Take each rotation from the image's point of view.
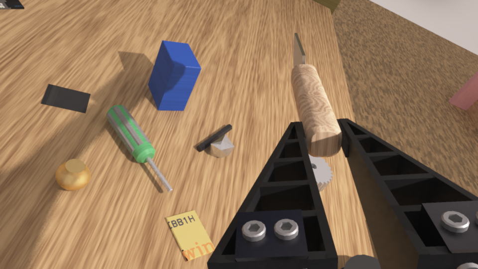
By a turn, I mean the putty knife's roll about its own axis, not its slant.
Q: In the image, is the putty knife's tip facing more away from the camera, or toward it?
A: away
